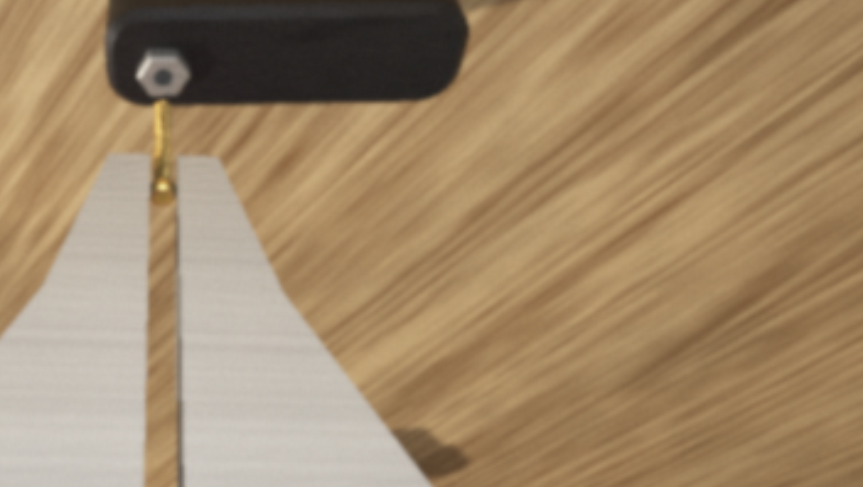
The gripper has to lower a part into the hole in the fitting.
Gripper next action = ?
It's lined up and straight, so push it straight in.

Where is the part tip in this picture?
(162, 106)

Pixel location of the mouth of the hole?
(163, 77)

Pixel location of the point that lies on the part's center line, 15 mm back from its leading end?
(162, 160)

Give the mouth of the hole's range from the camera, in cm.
16.7 cm

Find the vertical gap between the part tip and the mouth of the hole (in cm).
0.89

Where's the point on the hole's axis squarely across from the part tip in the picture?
(163, 106)

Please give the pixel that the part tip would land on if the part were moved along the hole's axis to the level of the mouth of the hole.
(163, 78)
